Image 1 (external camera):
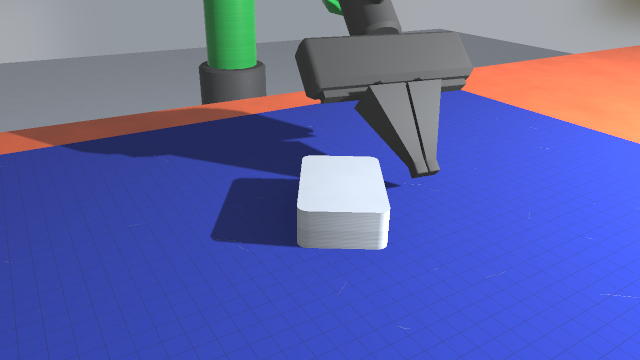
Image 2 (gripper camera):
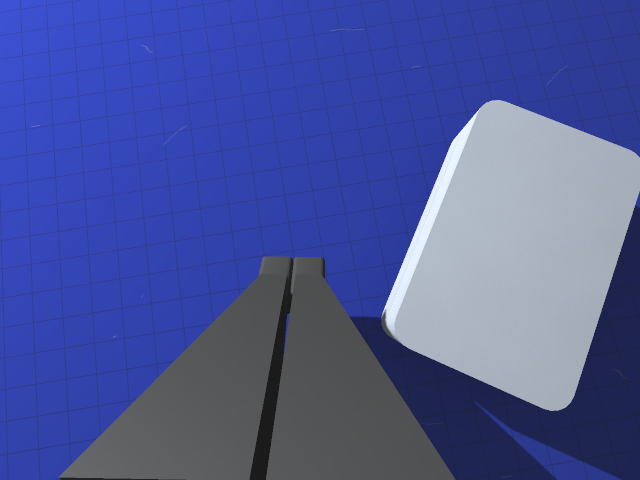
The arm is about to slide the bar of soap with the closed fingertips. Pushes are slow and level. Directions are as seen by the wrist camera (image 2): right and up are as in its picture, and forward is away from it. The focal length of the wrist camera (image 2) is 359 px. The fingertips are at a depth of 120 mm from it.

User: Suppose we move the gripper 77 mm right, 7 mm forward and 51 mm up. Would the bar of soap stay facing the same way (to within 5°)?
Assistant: No

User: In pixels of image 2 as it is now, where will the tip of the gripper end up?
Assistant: (515, 121)

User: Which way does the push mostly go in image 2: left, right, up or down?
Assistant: right

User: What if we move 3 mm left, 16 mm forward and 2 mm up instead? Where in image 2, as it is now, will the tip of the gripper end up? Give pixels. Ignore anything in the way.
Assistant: (289, 258)
